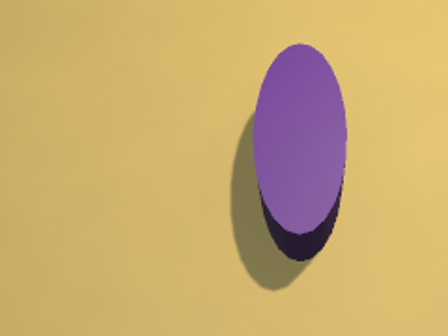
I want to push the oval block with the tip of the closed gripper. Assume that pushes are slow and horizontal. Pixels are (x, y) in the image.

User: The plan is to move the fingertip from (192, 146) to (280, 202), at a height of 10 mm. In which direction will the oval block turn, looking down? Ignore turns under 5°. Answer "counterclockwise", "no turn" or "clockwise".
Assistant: counterclockwise
